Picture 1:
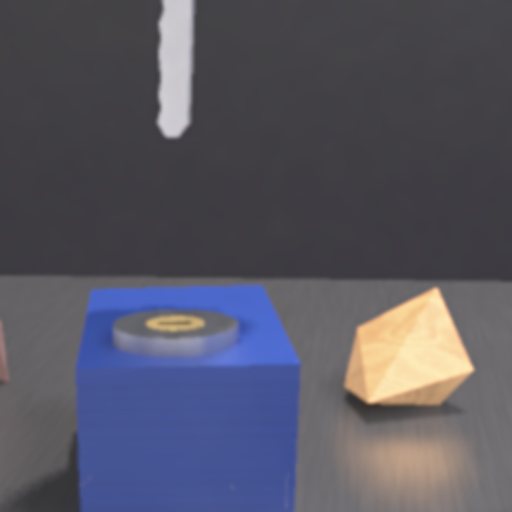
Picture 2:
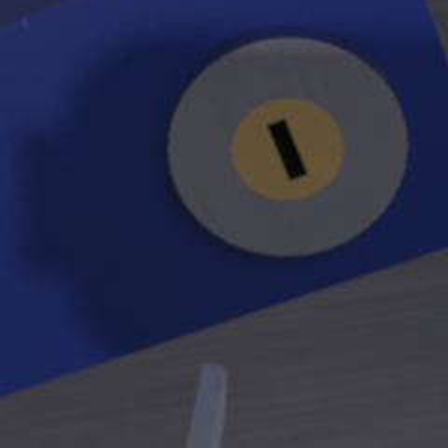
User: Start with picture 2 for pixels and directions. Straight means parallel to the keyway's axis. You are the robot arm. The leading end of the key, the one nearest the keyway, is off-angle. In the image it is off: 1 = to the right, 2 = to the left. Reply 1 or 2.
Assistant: 1
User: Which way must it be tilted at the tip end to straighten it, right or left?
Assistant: left
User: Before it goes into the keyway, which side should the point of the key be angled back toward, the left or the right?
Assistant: It should be angled back toward the left.
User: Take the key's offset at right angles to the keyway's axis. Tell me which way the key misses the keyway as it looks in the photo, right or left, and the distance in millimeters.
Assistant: Left, 10 millimeters
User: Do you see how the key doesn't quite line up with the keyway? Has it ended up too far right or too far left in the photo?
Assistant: It's ended up too far left.
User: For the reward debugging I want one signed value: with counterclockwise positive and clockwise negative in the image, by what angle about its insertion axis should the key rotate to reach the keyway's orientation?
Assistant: 22°
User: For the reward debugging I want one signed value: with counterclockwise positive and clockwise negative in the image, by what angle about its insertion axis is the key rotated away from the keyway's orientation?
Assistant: -22°
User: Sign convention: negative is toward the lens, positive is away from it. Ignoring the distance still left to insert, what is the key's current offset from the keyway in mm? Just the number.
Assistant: 3
